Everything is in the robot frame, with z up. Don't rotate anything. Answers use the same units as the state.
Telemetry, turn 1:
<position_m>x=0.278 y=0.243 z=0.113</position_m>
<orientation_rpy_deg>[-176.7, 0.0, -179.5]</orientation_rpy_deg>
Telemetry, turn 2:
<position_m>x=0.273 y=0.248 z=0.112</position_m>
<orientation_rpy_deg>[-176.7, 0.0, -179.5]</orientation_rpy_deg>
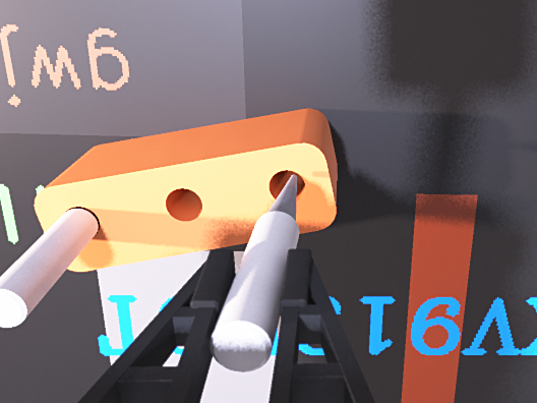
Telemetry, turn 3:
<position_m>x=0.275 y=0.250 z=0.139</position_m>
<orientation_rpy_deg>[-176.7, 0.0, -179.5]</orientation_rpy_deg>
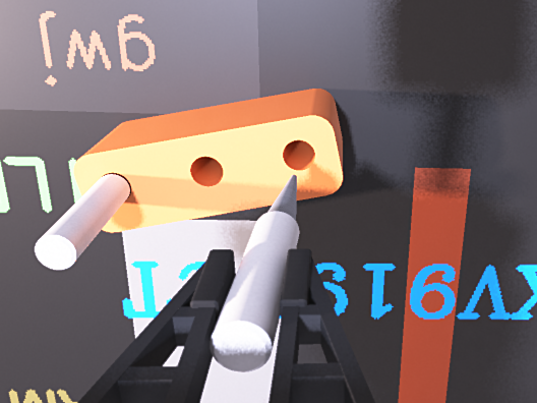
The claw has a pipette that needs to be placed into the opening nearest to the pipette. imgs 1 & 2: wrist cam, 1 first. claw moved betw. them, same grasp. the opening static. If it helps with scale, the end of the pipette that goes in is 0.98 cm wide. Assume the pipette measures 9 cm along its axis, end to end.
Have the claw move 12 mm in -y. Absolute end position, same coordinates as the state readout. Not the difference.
x=0.275 y=0.238 z=0.139
